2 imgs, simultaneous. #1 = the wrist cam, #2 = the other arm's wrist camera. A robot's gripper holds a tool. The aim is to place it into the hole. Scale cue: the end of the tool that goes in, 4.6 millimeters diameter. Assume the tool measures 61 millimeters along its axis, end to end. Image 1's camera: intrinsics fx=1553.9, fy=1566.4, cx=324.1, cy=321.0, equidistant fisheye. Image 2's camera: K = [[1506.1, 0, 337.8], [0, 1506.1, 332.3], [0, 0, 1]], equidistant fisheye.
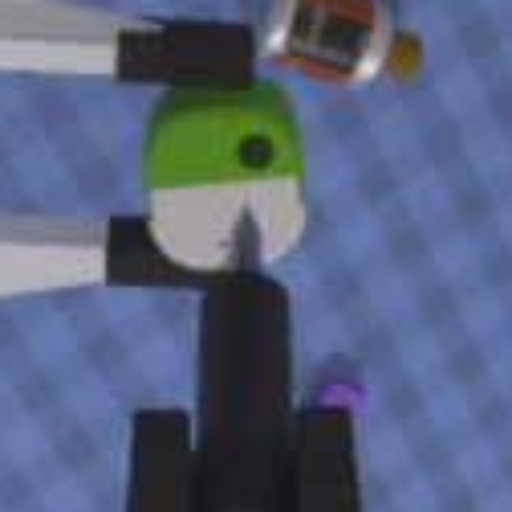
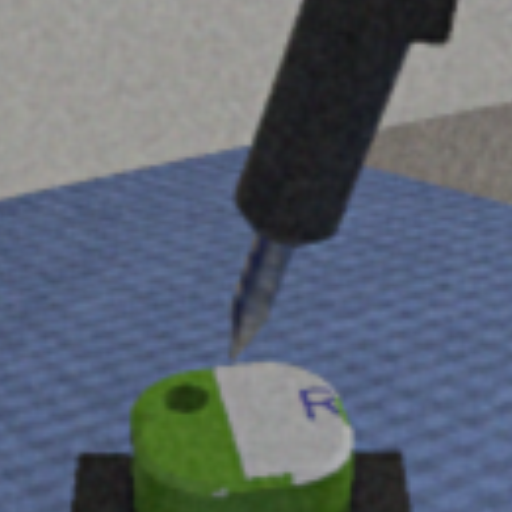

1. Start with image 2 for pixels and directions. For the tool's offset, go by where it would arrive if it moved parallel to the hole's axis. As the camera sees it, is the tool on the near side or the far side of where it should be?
the near side
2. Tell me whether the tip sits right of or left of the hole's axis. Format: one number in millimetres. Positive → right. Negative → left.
5
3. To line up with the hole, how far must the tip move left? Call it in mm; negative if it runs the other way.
5
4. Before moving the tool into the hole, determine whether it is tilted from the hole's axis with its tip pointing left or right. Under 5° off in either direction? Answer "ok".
left
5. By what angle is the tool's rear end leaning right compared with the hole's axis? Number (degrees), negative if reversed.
17
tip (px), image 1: [246, 204]
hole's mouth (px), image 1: [255, 152]
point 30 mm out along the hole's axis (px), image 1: [259, 240]
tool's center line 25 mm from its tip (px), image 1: [244, 332]
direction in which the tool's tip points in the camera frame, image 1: [-0.03, -0.69, 0.72]
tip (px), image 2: [232, 358]
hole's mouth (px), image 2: [186, 398]
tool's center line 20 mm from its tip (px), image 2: [286, 210]
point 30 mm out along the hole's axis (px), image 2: [180, 168]
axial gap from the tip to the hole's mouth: 6 mm
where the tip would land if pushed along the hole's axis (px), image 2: [232, 403]
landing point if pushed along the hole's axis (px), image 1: [245, 187]
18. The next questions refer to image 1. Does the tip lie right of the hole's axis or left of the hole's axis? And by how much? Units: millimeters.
2 mm left
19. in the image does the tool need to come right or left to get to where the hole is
right
